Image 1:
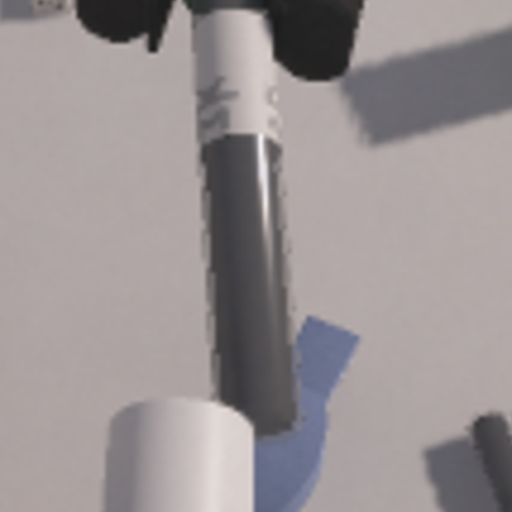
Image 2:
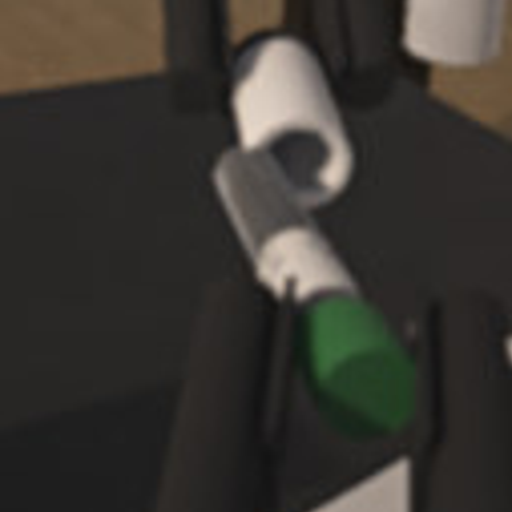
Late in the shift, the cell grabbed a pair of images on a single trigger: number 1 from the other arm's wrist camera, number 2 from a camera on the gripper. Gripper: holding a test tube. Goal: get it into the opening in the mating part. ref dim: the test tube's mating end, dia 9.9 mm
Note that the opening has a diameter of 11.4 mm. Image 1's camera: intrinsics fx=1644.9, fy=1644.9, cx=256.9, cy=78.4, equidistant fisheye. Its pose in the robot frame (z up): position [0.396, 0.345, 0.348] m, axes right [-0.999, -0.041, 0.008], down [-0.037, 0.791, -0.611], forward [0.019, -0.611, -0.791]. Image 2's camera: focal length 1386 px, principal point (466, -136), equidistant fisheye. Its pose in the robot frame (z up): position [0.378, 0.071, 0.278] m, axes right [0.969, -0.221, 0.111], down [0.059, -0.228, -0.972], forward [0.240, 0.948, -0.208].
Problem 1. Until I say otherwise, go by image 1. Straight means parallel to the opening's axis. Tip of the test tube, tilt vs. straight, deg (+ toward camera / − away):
-7°

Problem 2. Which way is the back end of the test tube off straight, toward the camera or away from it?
Toward the camera, by 7°.
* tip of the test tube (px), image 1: (259, 432)
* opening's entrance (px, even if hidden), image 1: (181, 432)
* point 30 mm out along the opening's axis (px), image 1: (192, 208)
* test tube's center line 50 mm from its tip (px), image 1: (232, 51)
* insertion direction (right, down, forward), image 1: [-0.02, 0.77, -0.64]
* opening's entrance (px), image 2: (300, 164)
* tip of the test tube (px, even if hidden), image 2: (246, 172)
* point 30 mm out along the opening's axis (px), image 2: (328, 263)
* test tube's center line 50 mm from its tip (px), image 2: (322, 311)
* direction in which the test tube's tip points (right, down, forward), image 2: [-0.33, -0.14, 0.93]
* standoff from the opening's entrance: 1 mm
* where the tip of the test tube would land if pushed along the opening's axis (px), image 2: (245, 170)
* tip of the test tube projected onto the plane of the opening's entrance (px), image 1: (259, 439)

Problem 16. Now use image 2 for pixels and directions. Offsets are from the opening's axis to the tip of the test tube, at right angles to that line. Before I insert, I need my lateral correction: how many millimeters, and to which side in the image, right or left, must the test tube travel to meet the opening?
9 mm, right
